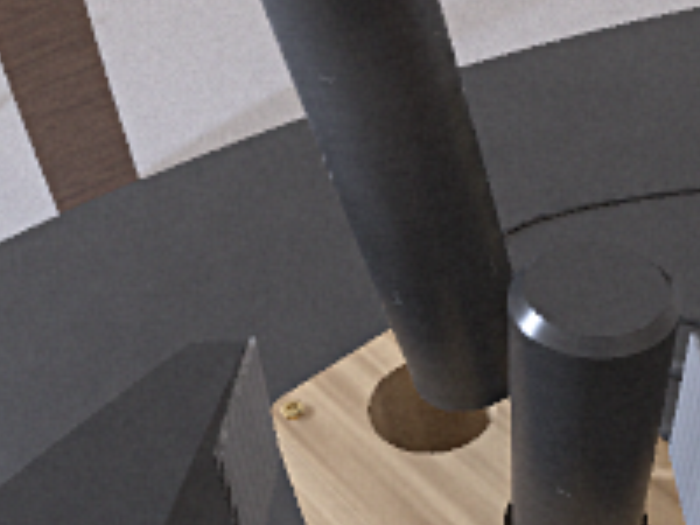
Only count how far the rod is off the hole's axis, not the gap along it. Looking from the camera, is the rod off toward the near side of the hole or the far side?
Near side

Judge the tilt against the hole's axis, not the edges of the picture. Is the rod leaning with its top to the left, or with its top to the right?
Top to the left

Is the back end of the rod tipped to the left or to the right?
left

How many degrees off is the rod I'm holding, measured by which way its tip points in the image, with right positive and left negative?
10°

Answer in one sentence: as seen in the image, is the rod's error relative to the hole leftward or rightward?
Its error is rightward.

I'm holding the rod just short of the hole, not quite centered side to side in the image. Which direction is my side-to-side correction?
Leftward.

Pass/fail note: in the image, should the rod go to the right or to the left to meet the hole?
To the left
